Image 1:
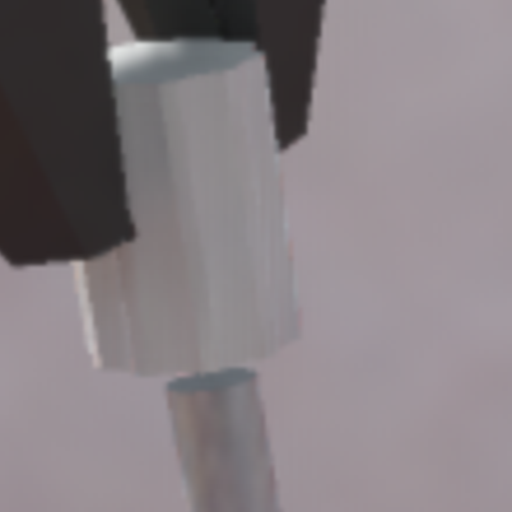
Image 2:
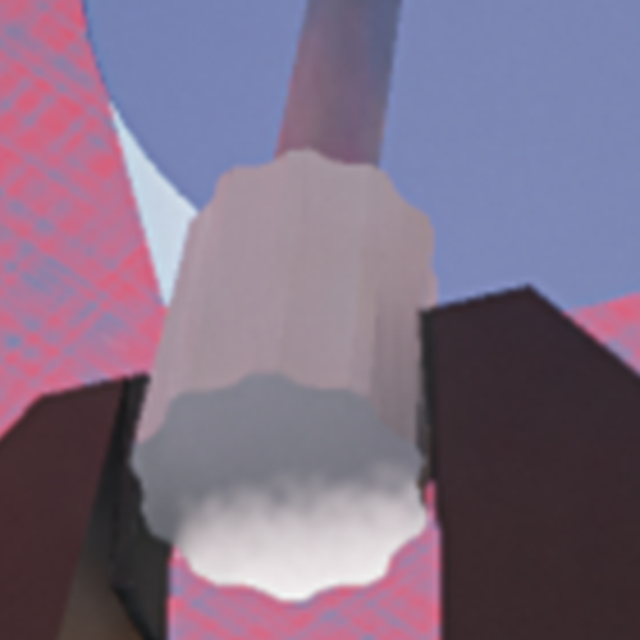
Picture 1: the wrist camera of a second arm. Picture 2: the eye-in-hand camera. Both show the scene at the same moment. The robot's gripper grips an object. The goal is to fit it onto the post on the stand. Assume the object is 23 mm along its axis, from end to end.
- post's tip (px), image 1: [210, 380]
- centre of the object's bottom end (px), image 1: [195, 343]
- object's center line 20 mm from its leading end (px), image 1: [156, 94]
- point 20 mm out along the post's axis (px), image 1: [165, 130]
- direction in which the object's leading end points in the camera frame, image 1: [0.06, 0.90, 0.43]
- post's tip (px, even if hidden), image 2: [318, 214]
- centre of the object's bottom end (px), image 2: [311, 257]
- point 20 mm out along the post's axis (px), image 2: [281, 426]
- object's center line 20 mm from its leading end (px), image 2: [282, 459]
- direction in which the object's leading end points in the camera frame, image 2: [0.10, -0.51, 0.85]
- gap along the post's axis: 2.9 mm
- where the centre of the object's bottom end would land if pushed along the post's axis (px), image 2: [315, 229]
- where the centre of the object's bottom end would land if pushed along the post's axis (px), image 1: [202, 378]
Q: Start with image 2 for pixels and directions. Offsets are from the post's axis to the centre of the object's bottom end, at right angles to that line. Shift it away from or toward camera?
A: Toward
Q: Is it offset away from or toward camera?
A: Away
